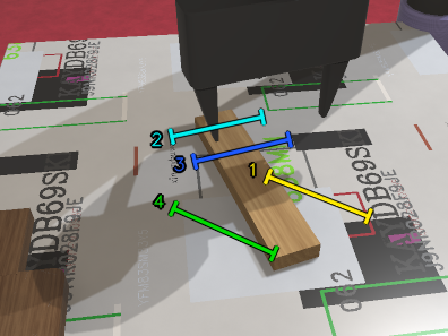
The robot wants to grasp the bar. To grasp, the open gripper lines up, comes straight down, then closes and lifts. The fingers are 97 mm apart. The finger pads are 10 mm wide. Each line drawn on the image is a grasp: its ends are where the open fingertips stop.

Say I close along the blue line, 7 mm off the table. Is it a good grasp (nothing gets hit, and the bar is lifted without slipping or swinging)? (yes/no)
yes
